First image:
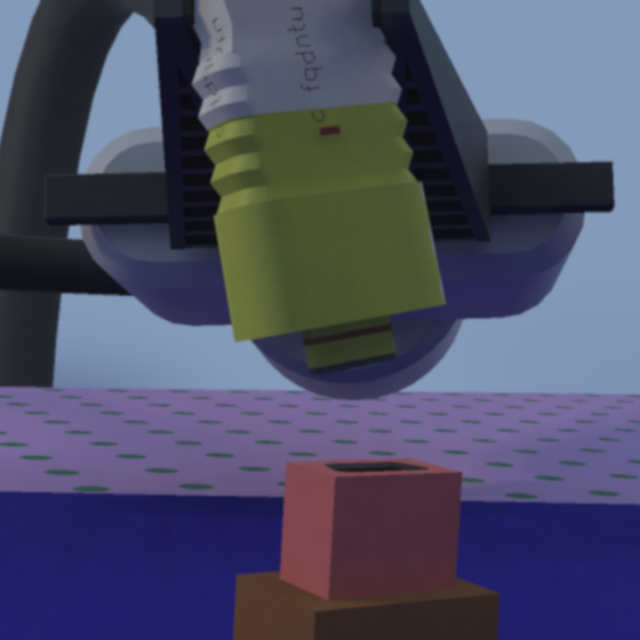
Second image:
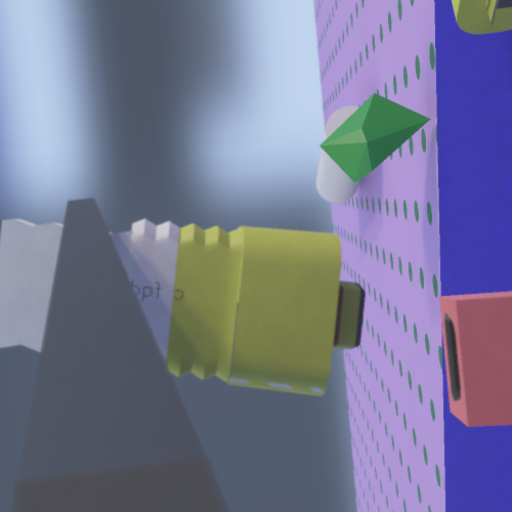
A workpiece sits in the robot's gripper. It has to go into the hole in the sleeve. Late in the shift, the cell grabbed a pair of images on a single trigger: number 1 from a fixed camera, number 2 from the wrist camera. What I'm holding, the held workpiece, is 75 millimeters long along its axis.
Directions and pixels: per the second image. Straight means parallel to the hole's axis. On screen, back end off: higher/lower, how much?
Higher, 9.6°
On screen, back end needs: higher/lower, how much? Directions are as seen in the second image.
Lower, 9.6°
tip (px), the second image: (359, 317)
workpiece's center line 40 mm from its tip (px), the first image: (296, 76)
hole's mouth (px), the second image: (452, 358)
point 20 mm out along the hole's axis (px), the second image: (335, 365)
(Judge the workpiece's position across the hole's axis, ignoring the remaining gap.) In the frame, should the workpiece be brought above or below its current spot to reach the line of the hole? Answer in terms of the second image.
Below
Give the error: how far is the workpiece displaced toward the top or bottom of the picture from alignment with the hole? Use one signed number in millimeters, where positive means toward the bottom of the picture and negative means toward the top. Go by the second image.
-8.3 mm
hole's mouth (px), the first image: (374, 466)
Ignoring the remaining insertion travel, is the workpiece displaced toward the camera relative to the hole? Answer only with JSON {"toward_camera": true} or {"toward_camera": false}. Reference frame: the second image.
{"toward_camera": false}
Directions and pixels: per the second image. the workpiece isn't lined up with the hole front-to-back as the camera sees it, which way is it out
back, away from the camera
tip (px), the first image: (350, 367)
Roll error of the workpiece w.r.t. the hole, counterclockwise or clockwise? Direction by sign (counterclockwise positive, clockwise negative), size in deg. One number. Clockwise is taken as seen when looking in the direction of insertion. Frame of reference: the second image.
-1.7
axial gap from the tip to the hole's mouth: 14.6 mm
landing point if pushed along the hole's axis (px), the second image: (442, 311)
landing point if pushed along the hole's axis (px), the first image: (344, 473)
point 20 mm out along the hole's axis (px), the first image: (382, 327)
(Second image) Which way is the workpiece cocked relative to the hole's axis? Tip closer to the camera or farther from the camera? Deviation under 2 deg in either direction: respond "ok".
farther
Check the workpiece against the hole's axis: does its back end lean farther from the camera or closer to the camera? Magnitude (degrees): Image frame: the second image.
closer, 9.8 deg
